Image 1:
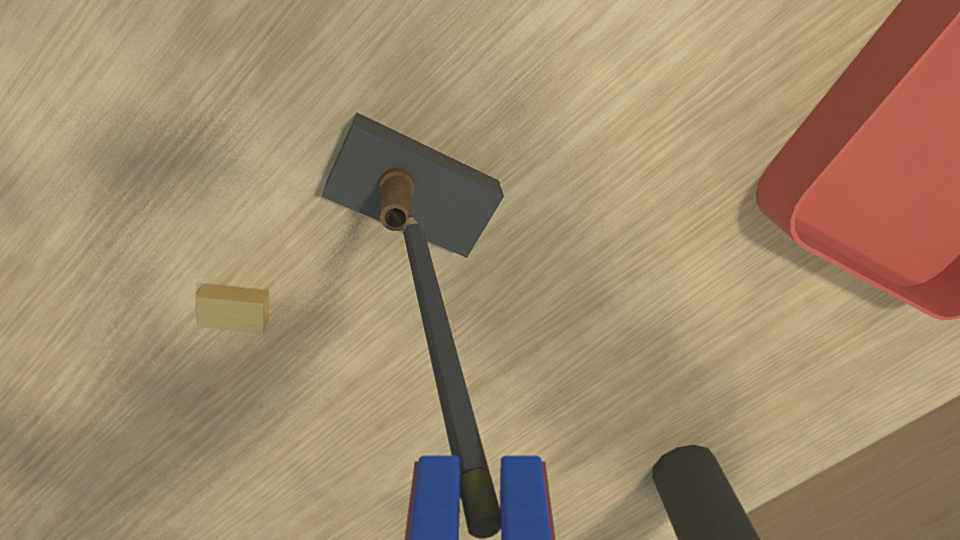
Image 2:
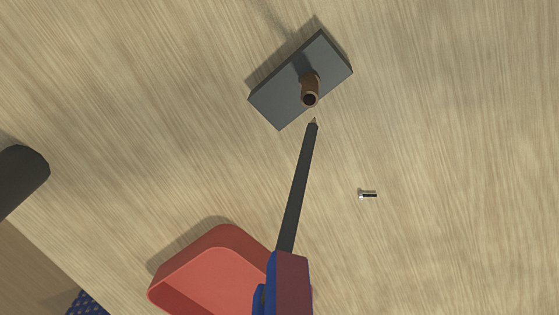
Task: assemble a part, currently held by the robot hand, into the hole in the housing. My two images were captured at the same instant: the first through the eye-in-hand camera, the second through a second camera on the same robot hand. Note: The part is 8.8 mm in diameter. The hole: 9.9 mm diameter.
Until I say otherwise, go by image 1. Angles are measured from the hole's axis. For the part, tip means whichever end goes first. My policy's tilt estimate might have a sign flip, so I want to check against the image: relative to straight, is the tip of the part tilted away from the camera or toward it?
The tip is tilted toward the camera.

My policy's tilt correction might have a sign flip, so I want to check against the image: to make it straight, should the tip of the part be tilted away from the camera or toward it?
The tip should be tilted away from the camera.

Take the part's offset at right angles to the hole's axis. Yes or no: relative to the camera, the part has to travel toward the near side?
No

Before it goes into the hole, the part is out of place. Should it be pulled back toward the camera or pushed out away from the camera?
Pushed out

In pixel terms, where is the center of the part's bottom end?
(409, 215)

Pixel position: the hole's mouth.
(395, 217)

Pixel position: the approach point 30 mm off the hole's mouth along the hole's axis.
(393, 250)

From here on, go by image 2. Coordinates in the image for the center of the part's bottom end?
(314, 117)

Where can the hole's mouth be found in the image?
(309, 99)

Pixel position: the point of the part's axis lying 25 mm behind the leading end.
(310, 136)

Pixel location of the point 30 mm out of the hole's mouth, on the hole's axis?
(308, 116)

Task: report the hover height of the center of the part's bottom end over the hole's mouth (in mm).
12.5

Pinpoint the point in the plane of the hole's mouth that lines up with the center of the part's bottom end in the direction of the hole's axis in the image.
(314, 110)

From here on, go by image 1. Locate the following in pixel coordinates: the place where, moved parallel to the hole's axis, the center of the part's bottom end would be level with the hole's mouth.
(409, 203)
